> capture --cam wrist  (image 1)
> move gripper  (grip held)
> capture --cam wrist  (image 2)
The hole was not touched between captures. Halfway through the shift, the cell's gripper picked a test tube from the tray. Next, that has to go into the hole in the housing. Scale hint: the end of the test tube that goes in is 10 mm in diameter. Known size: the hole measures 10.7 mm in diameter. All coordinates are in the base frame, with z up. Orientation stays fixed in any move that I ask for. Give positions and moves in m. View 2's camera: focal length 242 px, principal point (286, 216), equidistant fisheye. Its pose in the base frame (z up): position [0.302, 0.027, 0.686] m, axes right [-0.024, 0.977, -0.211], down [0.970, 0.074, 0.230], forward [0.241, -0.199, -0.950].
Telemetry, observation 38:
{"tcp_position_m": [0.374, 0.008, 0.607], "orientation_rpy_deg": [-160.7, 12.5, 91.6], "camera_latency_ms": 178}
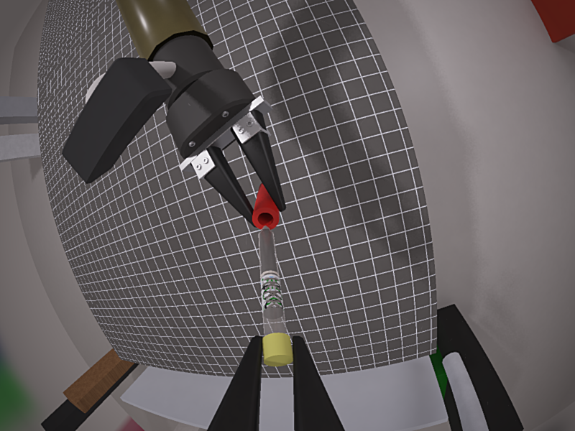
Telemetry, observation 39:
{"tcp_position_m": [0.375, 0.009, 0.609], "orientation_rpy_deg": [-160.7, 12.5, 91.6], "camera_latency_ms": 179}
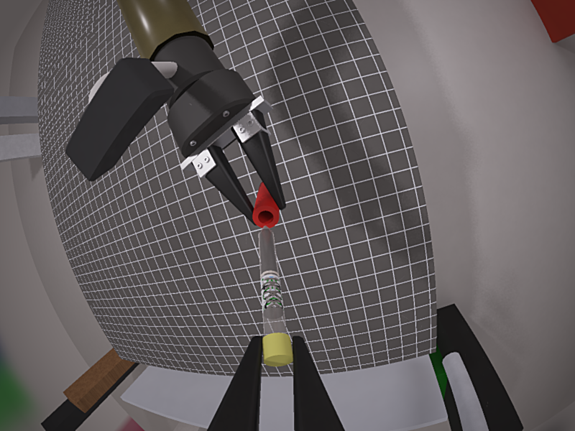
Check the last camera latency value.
179 ms

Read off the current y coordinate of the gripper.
0.009 m

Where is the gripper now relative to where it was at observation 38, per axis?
[0.001, 0.001, 0.002]

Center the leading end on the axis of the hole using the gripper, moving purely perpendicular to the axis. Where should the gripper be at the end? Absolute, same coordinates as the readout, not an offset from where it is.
[0.370, 0.010, 0.611]
